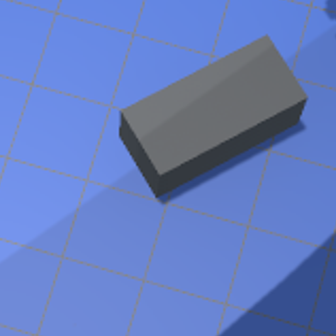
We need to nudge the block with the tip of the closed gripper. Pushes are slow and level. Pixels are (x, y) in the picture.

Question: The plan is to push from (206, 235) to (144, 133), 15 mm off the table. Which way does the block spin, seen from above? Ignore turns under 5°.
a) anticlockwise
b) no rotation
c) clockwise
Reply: c
